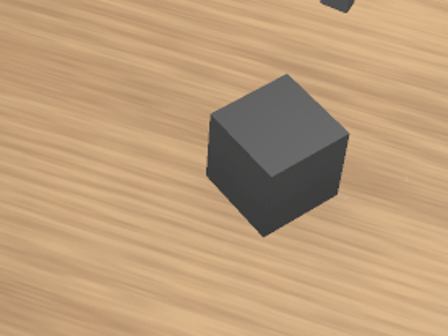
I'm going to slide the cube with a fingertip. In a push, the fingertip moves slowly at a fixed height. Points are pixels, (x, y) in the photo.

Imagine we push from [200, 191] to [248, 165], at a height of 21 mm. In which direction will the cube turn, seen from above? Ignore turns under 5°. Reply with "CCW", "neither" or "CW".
neither
